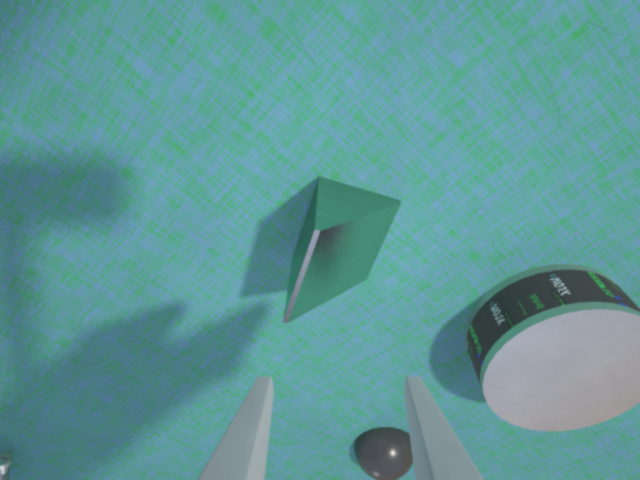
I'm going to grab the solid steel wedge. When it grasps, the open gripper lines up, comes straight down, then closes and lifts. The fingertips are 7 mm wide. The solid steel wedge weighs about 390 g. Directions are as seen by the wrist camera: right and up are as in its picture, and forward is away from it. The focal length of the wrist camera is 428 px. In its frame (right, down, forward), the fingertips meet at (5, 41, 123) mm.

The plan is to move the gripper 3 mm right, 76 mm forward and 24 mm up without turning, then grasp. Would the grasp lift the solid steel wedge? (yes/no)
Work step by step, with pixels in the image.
Open fingertips: (296, 277) and (378, 276)
Their height above the table: 21 mm
Way in: a finger hits the solid steel wedge at (290, 313).
Answer: no

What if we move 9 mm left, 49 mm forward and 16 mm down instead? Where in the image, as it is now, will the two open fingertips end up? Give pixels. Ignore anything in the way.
(263, 382) and (357, 382)

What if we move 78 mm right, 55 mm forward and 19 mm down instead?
(473, 385) and (566, 385)
